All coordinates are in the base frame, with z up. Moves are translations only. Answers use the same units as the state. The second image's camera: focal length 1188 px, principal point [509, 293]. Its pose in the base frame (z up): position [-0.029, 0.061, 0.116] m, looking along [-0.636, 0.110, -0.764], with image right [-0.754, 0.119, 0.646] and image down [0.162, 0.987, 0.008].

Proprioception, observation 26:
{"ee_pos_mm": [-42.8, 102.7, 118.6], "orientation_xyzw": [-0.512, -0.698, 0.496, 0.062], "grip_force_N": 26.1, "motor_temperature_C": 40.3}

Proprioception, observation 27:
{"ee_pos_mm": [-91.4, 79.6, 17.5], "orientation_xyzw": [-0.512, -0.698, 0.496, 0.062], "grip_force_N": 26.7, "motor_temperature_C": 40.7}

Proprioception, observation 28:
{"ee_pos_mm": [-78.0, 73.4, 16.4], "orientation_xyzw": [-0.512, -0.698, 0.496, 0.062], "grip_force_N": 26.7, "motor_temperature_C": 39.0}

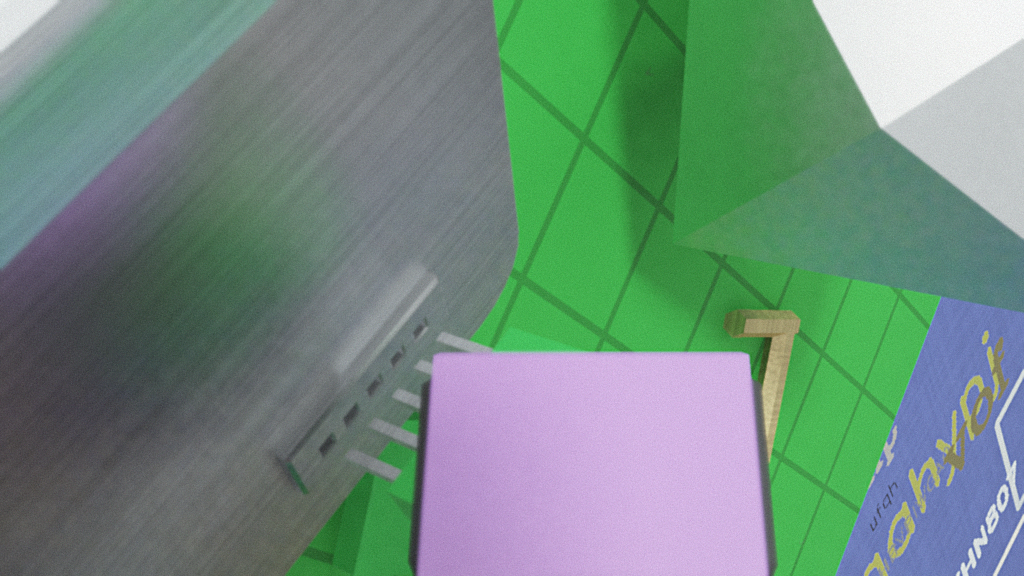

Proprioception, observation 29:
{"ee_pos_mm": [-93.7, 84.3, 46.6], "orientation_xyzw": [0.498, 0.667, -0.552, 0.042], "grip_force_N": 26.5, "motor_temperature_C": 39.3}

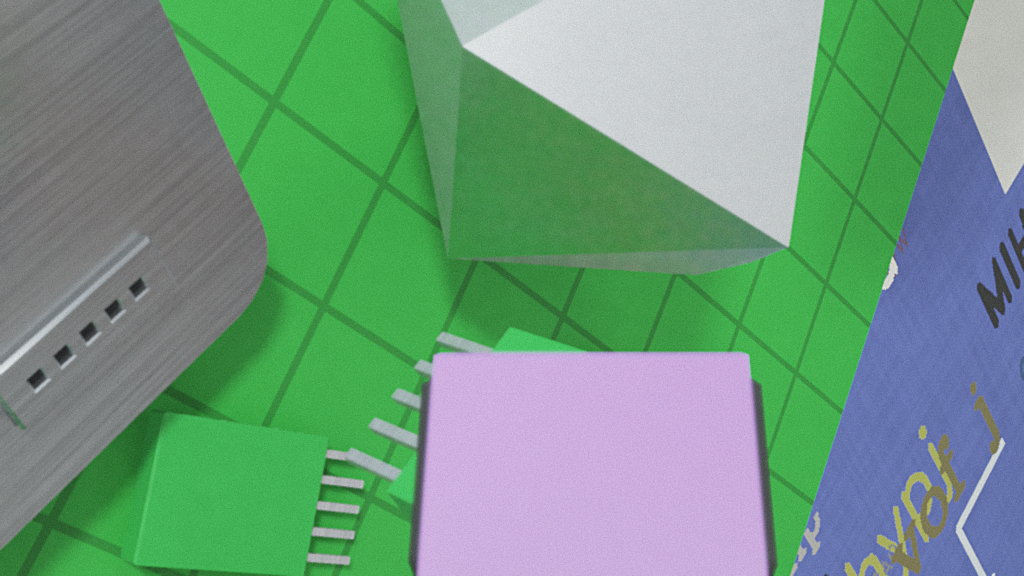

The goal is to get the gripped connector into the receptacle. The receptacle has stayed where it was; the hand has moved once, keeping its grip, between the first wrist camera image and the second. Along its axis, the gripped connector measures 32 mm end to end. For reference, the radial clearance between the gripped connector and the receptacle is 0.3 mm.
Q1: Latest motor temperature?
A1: 39.3 C

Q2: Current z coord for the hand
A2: 46.6
